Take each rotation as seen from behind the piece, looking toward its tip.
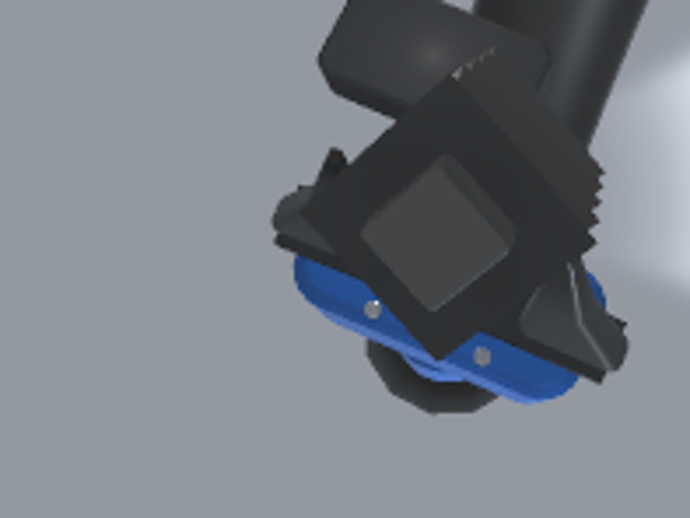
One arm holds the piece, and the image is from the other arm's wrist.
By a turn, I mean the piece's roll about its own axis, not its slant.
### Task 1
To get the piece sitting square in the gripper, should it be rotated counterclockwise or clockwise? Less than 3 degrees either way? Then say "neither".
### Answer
clockwise

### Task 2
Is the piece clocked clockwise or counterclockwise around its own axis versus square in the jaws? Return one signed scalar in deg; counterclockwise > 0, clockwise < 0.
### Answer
28
